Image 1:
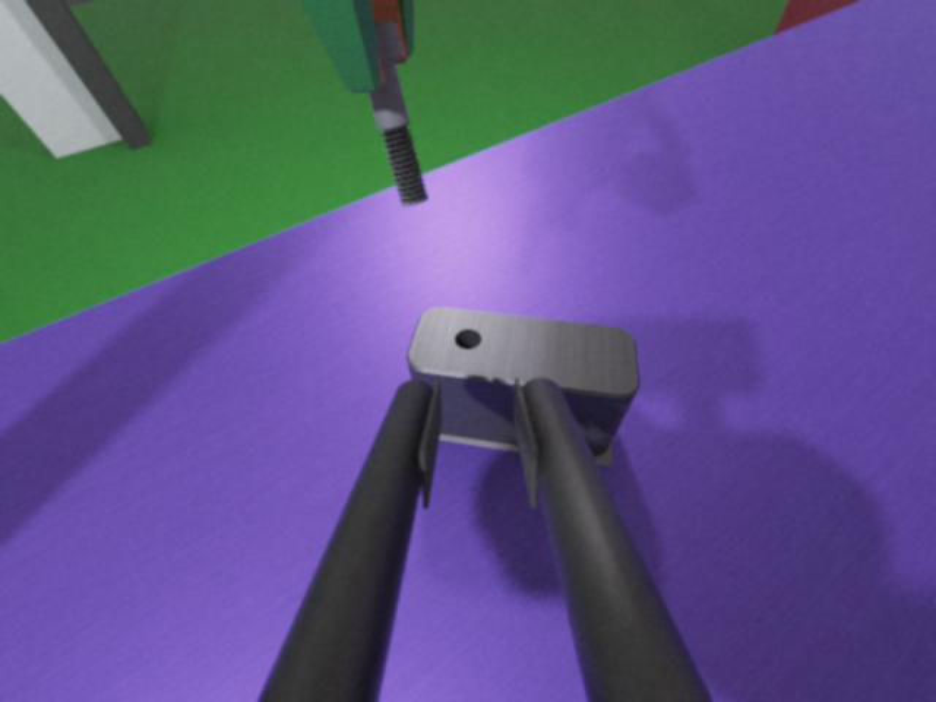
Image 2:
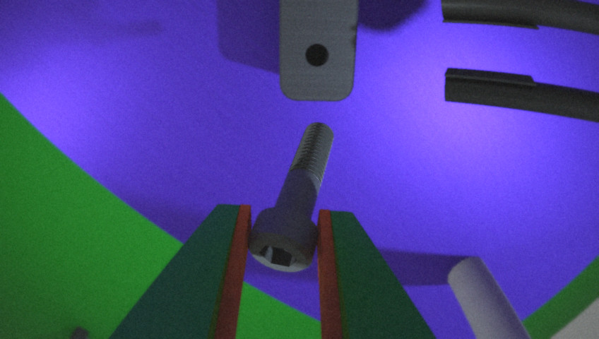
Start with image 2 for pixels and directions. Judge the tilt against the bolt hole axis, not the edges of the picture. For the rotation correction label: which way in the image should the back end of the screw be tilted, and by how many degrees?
Right, 15°
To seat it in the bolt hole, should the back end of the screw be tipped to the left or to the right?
right
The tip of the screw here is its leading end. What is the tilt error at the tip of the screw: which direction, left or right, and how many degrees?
Right, 15°
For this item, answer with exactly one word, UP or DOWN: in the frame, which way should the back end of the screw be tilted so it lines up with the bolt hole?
UP
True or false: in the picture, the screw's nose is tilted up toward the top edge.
True
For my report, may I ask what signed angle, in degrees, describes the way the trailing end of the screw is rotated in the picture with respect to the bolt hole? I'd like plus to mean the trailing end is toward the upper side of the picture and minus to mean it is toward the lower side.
-13°
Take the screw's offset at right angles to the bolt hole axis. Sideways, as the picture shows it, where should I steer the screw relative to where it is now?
Further right
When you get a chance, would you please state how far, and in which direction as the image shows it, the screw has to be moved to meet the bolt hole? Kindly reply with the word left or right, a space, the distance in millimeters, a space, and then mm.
right 2.4 mm
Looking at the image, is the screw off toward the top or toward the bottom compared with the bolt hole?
It's off toward the bottom of the image.
